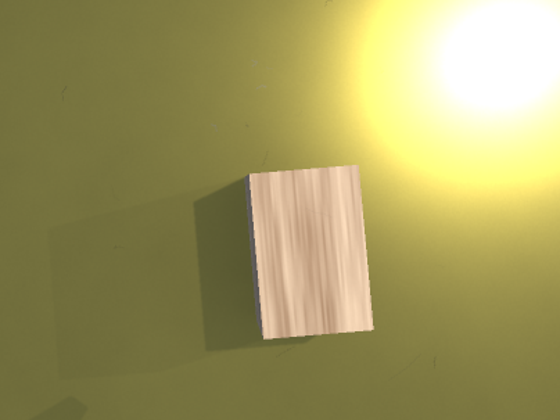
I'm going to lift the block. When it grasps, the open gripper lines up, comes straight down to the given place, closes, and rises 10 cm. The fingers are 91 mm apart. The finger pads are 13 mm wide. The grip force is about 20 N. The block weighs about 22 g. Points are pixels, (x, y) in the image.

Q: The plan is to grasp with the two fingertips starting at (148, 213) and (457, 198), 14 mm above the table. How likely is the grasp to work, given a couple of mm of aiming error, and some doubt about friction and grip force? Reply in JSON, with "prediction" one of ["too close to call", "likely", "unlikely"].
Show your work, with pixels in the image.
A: Way in: clear.
The fingers overlap it by 12 mm from their tips.
Width at the pads: 29 mm
Once gripped, the pads press on it head-on.
Weight: about 22 g
Center of mass: (304, 247), 12 mm horizontally from the middle of where it's gripped
The pads can hold that.
Answer: {"prediction": "likely"}
